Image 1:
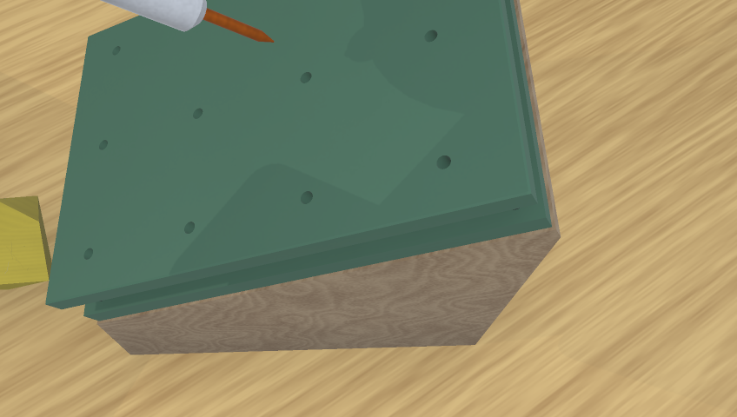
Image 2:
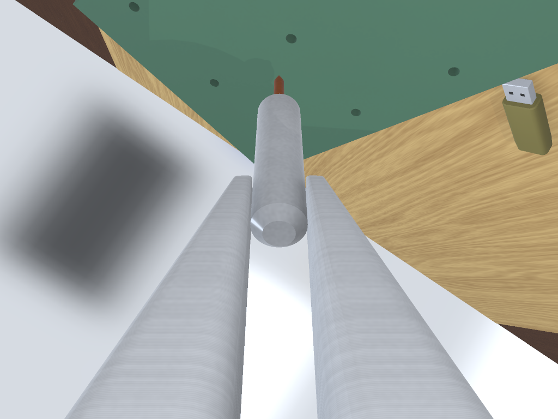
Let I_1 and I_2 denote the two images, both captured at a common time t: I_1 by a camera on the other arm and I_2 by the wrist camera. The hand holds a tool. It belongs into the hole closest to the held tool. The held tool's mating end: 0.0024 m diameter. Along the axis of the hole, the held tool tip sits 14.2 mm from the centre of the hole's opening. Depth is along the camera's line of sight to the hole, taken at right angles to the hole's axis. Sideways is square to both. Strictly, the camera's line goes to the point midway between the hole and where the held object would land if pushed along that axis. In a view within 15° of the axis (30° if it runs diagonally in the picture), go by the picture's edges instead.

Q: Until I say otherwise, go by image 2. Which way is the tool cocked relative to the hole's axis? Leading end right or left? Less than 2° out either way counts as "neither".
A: Left
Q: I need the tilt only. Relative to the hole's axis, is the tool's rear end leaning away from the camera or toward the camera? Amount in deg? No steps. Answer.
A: 21° toward
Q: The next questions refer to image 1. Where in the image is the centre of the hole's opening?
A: (305, 77)
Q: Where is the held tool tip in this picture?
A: (273, 41)
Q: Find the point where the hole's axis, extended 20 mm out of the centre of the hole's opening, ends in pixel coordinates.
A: (256, 26)
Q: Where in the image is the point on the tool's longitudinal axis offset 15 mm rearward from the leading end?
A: (211, 16)
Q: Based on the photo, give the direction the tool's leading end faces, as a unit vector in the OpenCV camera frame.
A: [0.72, 0.17, 0.68]
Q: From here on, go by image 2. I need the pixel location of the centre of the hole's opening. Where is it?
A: (291, 38)
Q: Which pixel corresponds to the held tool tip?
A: (279, 76)
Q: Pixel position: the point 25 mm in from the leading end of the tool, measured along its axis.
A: (279, 125)
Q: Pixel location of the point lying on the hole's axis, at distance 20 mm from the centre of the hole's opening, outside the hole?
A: (274, 91)
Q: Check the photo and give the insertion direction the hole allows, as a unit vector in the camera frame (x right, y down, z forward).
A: [0.21, -0.81, 0.55]
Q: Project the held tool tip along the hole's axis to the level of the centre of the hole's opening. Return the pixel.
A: (290, 39)
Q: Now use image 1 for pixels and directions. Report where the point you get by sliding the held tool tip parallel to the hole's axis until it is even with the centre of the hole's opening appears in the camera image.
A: (307, 76)
